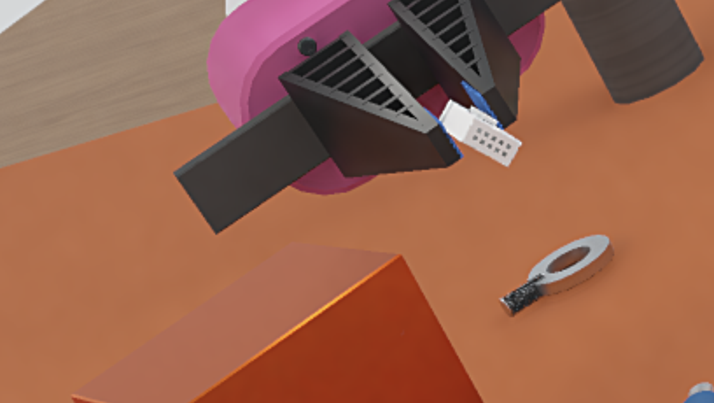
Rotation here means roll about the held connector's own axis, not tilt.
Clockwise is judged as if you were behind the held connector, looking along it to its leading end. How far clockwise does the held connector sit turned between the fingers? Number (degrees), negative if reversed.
27

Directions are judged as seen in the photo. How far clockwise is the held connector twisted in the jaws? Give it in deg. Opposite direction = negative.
-27

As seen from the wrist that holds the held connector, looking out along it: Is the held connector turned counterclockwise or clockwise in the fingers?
Clockwise

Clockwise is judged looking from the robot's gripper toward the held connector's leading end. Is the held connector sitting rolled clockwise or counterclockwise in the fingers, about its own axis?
Clockwise
